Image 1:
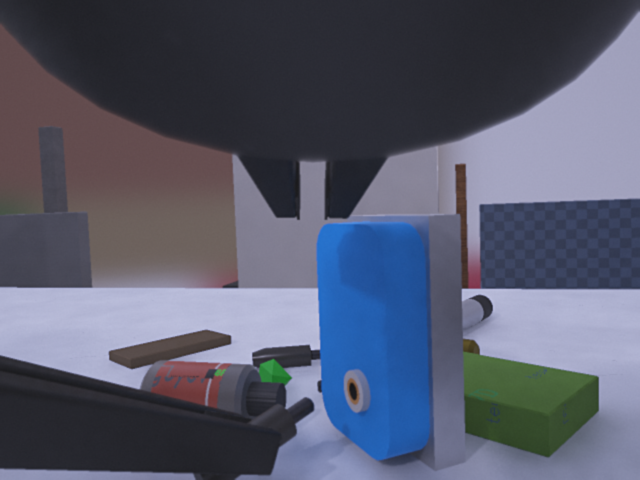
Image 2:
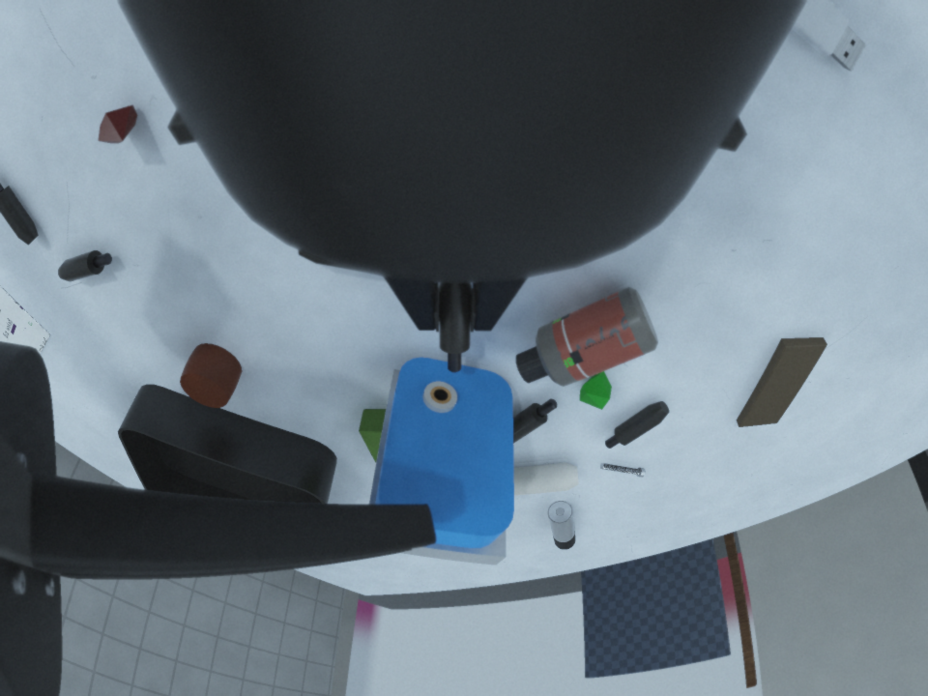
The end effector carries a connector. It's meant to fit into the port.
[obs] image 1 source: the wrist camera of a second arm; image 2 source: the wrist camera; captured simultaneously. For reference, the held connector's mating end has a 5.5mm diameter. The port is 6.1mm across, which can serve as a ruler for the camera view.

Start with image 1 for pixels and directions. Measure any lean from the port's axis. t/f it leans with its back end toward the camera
true
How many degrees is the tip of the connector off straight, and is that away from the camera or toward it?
8°, away from the camera
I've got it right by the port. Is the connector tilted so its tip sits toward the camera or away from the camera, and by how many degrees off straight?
Tip away from the camera, 8°
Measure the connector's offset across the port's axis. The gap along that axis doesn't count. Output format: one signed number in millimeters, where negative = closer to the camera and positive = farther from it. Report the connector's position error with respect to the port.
3
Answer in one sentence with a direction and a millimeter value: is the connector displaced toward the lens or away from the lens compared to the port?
It is displaced 3 mm away from the lens.
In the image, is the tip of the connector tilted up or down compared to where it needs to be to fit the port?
up
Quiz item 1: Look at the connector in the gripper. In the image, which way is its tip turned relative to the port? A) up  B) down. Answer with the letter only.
A
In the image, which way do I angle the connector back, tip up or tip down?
Tip down
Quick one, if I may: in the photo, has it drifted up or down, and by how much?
Down, 1 mm
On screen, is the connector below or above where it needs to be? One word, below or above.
below
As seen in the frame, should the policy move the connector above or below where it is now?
Above
